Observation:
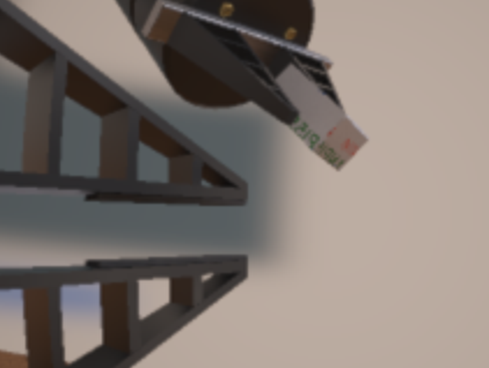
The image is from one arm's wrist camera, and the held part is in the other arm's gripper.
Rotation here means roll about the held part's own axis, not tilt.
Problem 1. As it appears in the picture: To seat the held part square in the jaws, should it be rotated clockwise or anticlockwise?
anticlockwise
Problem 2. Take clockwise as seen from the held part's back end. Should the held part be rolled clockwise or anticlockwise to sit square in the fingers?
clockwise
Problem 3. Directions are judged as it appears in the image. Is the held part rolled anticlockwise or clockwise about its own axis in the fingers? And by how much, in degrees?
clockwise, 19°
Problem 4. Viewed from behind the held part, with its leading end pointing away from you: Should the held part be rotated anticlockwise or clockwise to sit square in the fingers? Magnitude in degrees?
clockwise, 19°
